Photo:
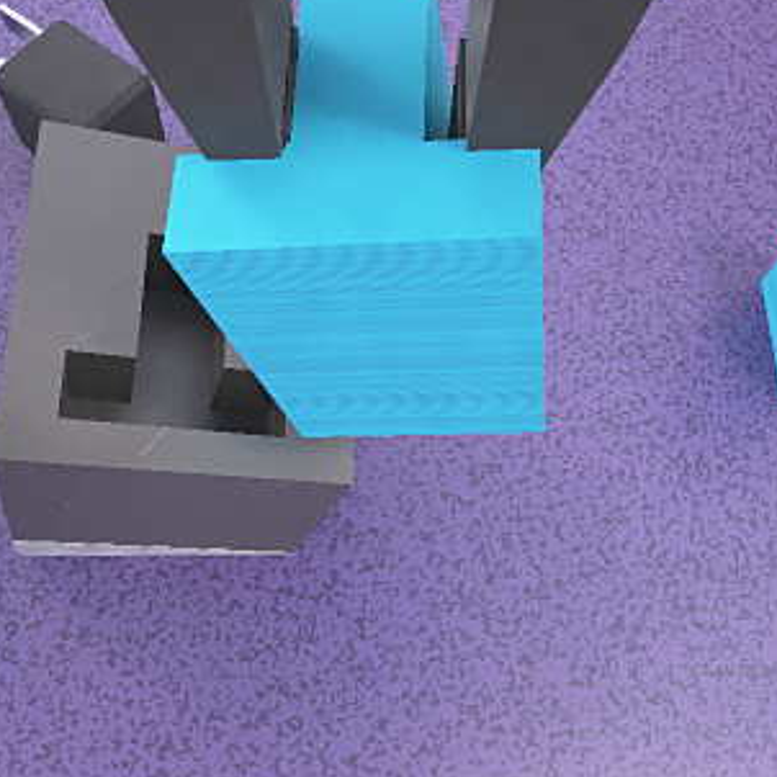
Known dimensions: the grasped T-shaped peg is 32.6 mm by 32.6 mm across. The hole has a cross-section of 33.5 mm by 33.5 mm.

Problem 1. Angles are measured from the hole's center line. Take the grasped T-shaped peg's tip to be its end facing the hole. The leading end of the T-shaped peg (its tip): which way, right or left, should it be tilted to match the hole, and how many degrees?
Left, 24.4°

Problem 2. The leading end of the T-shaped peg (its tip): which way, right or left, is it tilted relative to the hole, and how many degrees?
Right, 24.4°

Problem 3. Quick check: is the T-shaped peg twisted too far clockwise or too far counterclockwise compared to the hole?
clockwise

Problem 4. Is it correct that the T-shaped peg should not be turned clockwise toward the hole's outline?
Yes

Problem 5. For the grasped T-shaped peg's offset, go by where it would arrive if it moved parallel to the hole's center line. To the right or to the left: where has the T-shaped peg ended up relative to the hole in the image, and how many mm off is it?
To the right, 31.9 mm

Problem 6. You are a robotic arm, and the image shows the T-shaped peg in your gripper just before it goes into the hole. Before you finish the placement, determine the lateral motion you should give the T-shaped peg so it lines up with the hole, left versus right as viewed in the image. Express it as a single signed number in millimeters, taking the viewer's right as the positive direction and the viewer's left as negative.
-31.9 mm

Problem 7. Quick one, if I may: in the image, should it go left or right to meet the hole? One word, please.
left

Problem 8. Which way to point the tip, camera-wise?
Toward the camera.

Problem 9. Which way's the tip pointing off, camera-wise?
Away from the camera.
